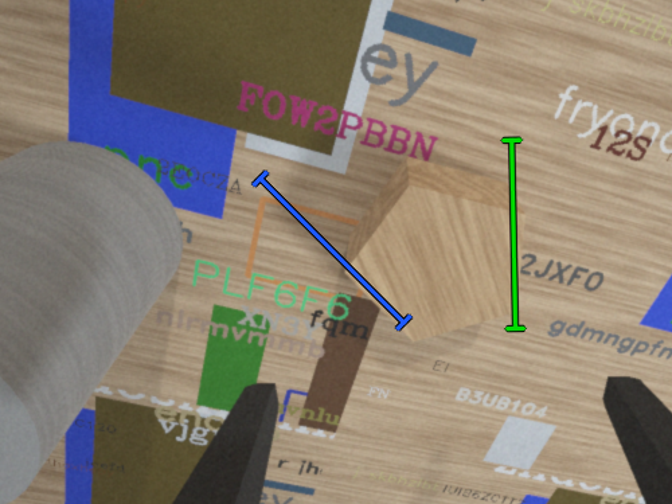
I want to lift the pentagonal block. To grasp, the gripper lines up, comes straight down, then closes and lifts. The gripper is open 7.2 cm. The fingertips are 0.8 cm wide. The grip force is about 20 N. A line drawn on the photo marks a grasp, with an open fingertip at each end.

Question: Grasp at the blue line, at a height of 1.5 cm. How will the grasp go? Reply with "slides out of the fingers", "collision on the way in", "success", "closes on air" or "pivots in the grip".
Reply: collision on the way in
